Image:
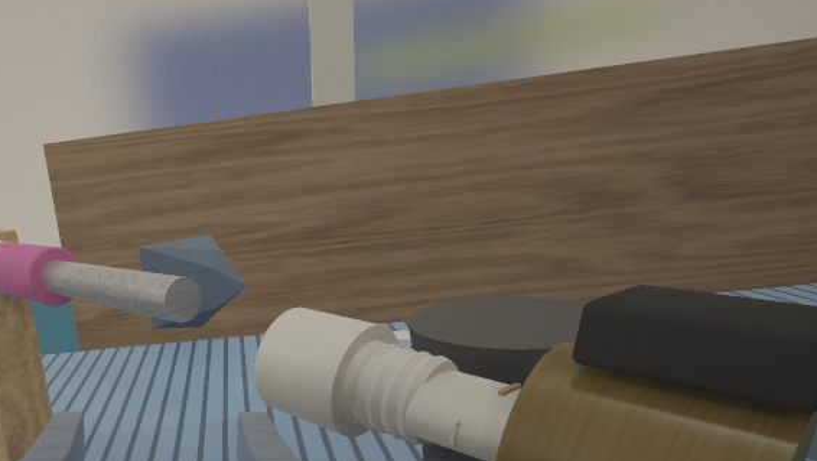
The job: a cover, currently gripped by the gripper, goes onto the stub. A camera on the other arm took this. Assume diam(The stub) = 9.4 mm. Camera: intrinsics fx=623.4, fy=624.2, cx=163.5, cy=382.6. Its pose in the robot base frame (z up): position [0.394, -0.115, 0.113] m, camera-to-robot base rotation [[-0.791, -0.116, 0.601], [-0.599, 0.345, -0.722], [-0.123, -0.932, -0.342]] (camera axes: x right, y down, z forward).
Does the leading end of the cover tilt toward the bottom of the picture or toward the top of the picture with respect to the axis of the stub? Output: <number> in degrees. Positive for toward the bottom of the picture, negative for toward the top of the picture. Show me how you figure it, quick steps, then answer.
Leading end at [289, 358]
30 mm back along its center line: [461, 410]
If it were straight, that would be at [455, 400]
The difference has a component of 9.4 px toward the bottom of the picture
At about 7.48 px/mm, that's 9.4 / 7.48 = 1.3 mm
Its back end leans asin(1.3 / 30) = 2° that way, so its leading end points toward the top of the picture
Final answer: -2
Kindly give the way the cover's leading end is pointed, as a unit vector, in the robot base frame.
[0.97, -0.24, 0.07]
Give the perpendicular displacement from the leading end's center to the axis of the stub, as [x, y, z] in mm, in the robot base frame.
[-0.2, -0.6, 6.7]
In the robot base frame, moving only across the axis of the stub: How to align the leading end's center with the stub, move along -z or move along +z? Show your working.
Move toward the bottom of the picture ≈ -6.4 mm, along [0.12, 0.38, -0.92]
Move to the far side ≈ -2.1 mm, along [-0.28, -0.87, -0.40]
z: -6.4 × -0.92 + -2.1 × -0.4 = 6.7 mm
Final answer: +z
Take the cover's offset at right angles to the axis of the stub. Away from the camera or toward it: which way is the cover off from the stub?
away
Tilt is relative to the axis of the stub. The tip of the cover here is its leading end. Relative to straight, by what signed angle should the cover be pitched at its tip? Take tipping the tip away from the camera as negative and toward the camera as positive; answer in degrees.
-5°
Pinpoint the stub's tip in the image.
[183, 300]
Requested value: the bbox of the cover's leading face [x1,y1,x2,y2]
[253, 307, 322, 408]
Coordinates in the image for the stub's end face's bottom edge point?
[178, 322]
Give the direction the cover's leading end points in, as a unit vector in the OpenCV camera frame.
[-0.63, -0.26, 0.73]
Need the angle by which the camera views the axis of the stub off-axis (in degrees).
37
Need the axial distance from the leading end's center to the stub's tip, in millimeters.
29.9
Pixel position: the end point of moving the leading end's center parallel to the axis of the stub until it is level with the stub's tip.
[184, 332]
